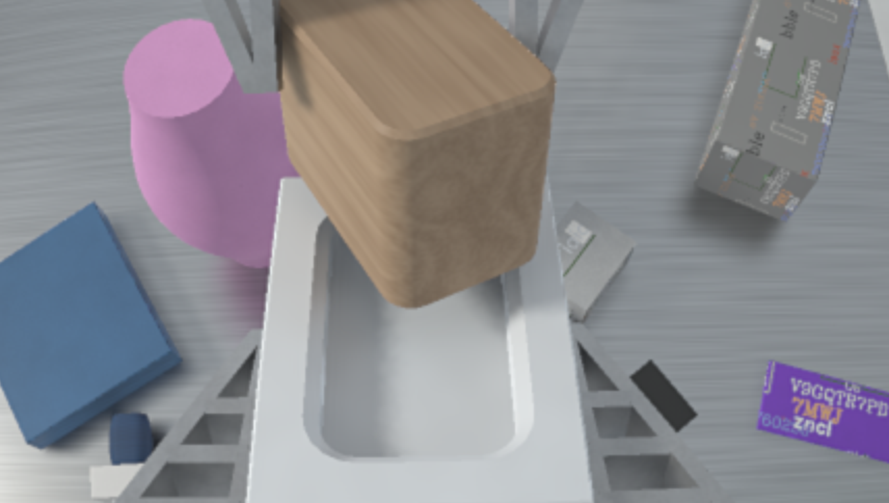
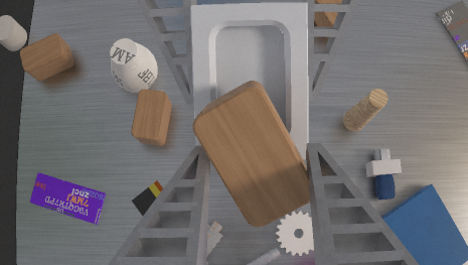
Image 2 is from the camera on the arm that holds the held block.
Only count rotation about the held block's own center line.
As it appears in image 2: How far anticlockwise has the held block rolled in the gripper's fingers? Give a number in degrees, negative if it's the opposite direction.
28
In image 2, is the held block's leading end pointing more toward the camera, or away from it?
away
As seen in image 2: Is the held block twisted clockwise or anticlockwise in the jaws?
anticlockwise
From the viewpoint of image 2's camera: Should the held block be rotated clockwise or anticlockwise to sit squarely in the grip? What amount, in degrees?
clockwise, 28 degrees
